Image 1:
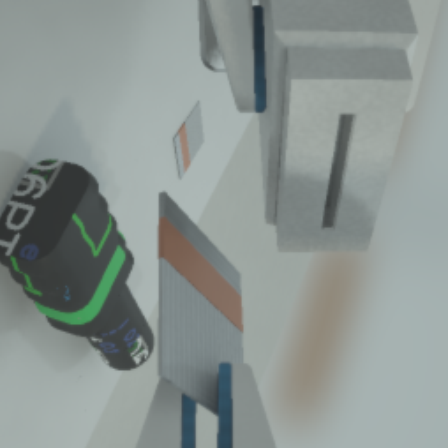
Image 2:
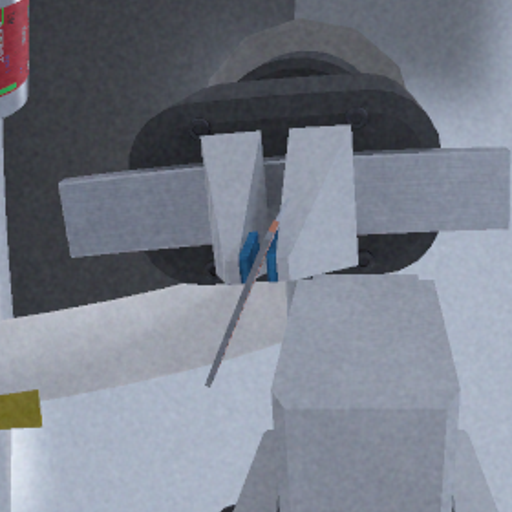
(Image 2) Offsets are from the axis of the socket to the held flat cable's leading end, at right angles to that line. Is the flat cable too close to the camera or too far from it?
Too close
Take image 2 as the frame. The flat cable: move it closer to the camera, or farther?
Farther
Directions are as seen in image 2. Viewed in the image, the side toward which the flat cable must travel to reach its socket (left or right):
Right
